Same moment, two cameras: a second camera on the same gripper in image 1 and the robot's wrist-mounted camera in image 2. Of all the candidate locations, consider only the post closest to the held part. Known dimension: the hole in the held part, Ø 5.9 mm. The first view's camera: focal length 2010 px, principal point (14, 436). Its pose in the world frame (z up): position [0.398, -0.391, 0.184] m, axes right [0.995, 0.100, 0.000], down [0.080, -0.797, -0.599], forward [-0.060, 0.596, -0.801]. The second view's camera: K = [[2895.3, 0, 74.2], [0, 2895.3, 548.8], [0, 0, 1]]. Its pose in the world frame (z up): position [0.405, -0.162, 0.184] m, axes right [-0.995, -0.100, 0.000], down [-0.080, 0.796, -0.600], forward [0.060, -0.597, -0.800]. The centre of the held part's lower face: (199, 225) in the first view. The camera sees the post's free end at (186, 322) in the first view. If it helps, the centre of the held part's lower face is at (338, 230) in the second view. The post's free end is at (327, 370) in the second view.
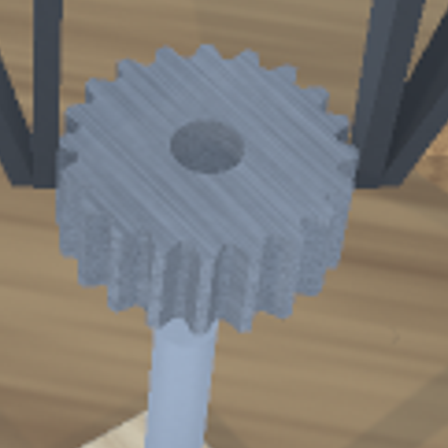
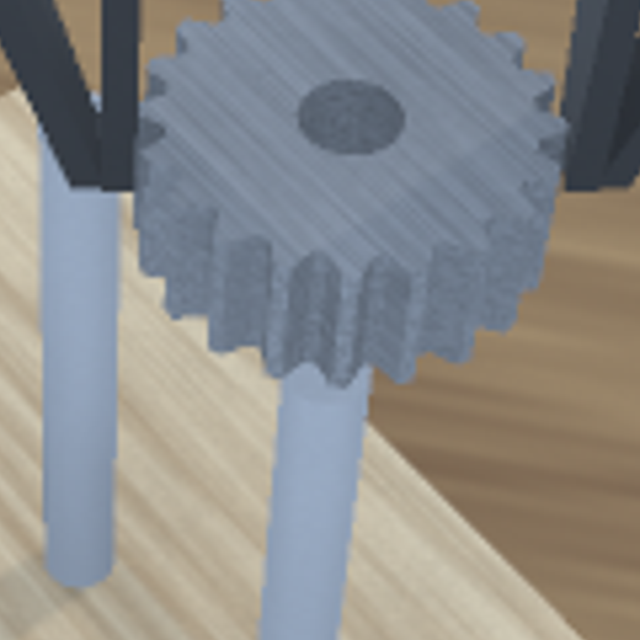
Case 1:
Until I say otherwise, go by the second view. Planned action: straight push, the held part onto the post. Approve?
Yes. It's lined up and straight, so push it straight on.

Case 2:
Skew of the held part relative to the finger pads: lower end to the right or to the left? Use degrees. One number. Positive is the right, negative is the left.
0

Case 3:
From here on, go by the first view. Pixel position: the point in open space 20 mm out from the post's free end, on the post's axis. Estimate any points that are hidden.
(203, 159)

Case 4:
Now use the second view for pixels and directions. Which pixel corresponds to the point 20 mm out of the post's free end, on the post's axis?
(352, 133)

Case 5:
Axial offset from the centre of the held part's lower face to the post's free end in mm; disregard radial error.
12.4 mm

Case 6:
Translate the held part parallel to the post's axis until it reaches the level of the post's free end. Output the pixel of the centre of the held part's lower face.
(324, 370)

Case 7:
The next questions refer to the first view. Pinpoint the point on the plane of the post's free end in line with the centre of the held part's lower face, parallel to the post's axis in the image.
(188, 322)

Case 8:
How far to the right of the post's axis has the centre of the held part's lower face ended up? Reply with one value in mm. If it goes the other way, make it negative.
0.2
